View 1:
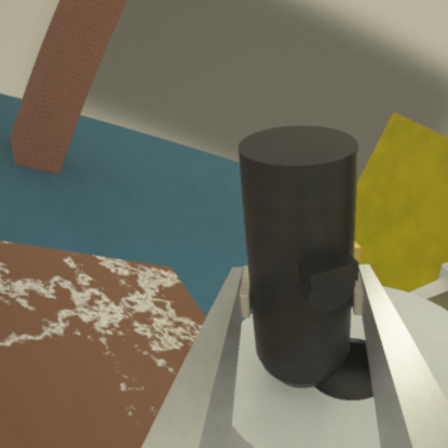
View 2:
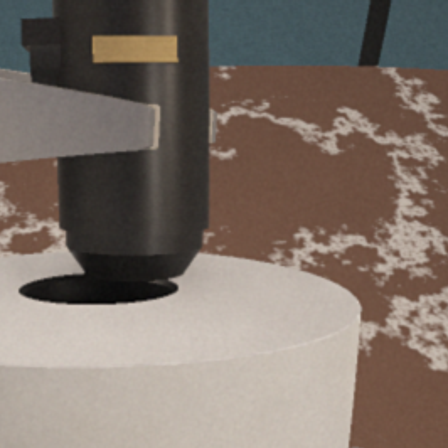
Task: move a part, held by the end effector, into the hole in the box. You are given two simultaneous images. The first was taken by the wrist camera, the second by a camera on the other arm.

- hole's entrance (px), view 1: (350, 367)
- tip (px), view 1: (303, 366)
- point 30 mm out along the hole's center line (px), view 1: (355, 283)
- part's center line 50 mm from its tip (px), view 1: (299, 213)
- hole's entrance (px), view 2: (98, 287)
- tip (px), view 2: (134, 272)
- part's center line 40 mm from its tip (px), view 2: (131, 47)
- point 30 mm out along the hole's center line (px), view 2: (94, 103)
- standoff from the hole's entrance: 0 mm
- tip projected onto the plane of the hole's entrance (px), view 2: (134, 272)
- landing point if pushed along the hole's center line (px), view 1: (303, 366)

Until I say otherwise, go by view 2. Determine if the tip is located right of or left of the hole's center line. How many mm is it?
right, 6 mm

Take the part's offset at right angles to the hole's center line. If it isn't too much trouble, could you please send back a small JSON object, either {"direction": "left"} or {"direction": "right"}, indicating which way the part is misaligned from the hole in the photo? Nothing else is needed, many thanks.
{"direction": "right"}

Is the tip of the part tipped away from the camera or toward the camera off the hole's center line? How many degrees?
0°

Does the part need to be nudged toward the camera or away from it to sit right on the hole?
Toward it

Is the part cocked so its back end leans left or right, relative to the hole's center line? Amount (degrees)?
0°
